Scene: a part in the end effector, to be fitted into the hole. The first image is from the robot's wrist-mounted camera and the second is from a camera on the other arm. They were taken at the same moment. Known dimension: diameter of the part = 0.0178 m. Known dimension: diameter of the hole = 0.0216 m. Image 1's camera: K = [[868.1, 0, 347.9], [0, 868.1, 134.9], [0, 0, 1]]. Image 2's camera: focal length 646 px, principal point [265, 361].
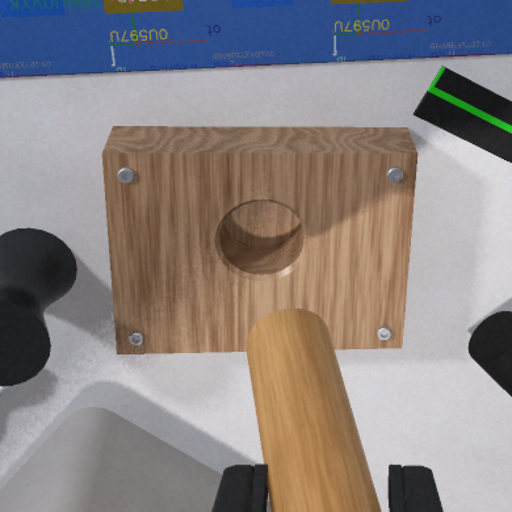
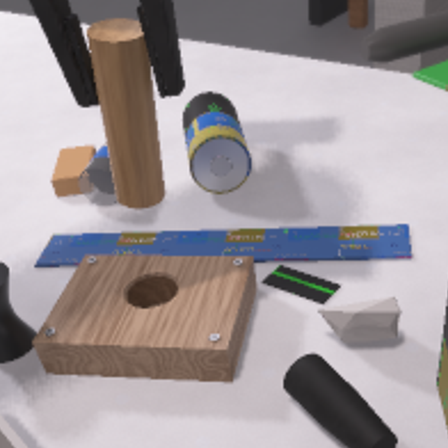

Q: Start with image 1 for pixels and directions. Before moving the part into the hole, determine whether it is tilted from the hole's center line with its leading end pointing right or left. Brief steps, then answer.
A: Leading end at [288, 342]
30 mm back along its center line: [312, 450]
If it were straight, that would be at [293, 445]
The difference has a component of 19.2 px right
At about 5.59 px/mm, that's 19.2 / 5.59 = 3.4 mm
Its rear end leans asin(3.4 / 30) = 7° that way, so its leading end points left
=> Left
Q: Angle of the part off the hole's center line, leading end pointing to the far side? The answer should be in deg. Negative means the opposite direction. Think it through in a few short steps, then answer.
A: If it were straight, the part would be seen about 36° from end-on
It's seen about 40° from end-on
Its rear end leans 40 - 36 = 4° to the far side, so its leading end points to the near side
=> -4
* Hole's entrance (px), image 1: [262, 241]
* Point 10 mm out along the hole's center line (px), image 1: [262, 261]
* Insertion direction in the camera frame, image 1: [-0.09, -0.39, 0.92]
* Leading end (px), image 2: [140, 194]
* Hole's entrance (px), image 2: [151, 289]
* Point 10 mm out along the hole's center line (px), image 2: [146, 269]
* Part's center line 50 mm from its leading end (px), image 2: [120, 54]
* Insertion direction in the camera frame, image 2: [0.09, 0.72, 0.69]
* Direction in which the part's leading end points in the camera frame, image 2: [-0.01, 0.67, 0.74]
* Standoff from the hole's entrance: 43.3 mm
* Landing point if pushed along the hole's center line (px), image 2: [164, 289]
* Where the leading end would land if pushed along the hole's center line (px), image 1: [283, 239]
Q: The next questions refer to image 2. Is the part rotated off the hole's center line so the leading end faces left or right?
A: Left
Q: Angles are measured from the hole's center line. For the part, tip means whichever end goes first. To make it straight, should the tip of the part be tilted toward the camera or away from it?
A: The tip should be tilted 6° toward the camera.
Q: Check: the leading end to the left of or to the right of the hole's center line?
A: Right
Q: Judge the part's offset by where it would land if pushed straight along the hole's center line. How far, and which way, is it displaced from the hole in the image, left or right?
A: 5.1 mm right
